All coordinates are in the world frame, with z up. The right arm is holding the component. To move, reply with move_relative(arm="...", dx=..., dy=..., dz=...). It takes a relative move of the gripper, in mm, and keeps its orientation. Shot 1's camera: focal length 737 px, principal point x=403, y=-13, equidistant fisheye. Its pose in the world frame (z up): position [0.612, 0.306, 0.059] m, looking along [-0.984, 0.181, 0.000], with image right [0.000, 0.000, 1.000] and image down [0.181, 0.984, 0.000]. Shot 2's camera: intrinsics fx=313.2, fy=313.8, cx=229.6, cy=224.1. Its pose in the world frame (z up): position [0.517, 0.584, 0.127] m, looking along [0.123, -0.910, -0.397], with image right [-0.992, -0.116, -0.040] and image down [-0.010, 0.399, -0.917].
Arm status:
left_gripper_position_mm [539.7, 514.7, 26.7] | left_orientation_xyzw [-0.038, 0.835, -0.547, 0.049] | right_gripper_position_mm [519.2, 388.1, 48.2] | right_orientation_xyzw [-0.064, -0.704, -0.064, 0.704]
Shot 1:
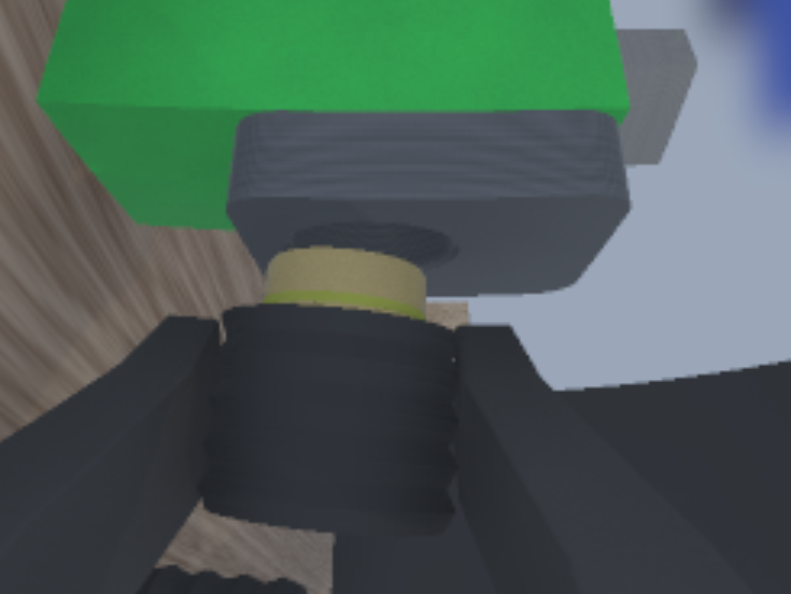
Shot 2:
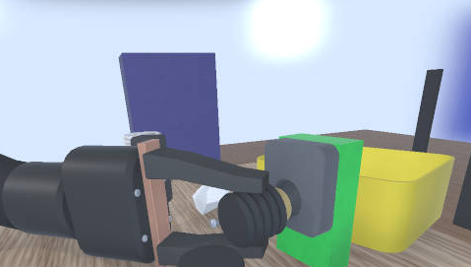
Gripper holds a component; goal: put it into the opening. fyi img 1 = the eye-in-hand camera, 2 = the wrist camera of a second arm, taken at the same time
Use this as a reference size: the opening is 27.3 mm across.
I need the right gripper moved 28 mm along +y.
move_relative(arm="right", dx=0.0, dy=28.0, dz=0.0)

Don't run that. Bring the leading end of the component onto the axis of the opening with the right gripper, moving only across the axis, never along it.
move_relative(arm="right", dx=-1.6, dy=1.8, dz=3.6)
